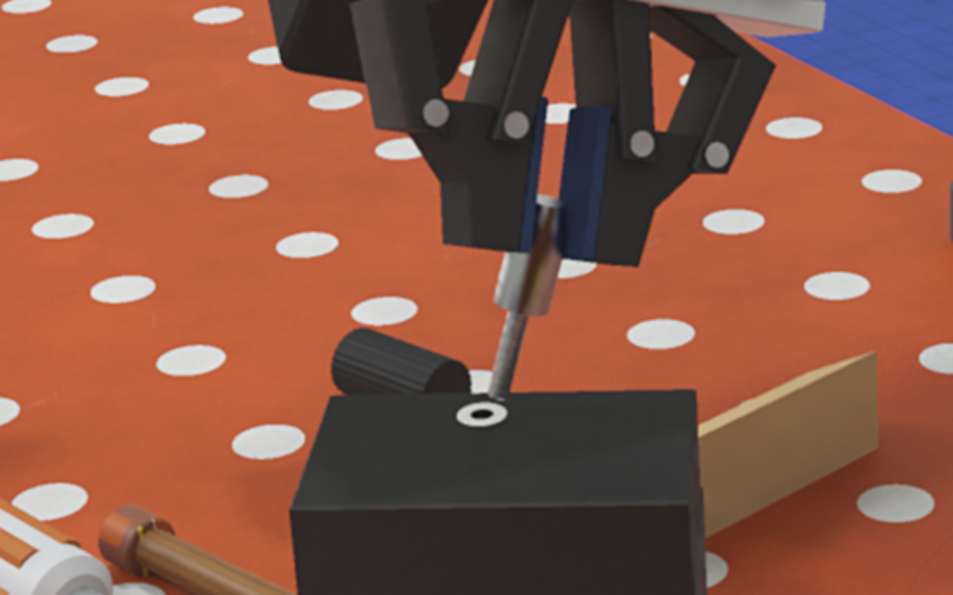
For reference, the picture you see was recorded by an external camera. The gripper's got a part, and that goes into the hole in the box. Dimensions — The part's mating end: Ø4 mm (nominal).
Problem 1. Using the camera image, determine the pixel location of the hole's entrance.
[481, 414]
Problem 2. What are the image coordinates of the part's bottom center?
[497, 397]
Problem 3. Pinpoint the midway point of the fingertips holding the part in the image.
[540, 256]
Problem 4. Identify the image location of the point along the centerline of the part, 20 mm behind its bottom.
[523, 295]
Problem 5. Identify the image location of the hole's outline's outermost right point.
[494, 413]
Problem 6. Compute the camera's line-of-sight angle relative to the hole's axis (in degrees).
64
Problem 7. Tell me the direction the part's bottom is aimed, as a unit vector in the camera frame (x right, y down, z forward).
[-0.25, 0.94, 0.21]
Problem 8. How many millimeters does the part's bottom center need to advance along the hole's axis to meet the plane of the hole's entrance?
2.9 mm
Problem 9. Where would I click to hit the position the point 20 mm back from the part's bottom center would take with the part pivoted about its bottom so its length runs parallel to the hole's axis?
[490, 296]
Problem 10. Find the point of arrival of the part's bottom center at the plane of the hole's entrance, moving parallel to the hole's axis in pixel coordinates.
[498, 411]
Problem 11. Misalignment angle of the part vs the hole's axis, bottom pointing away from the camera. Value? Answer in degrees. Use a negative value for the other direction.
-6
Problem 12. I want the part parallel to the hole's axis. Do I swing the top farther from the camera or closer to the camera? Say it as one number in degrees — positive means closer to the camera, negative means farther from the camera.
6
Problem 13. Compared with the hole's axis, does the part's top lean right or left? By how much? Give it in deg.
17° right
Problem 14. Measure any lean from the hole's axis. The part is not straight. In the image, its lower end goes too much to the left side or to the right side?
left
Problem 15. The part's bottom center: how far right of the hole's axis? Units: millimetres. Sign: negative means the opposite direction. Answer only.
3.0
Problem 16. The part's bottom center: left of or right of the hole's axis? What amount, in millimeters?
3.0 mm right
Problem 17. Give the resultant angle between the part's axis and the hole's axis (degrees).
18
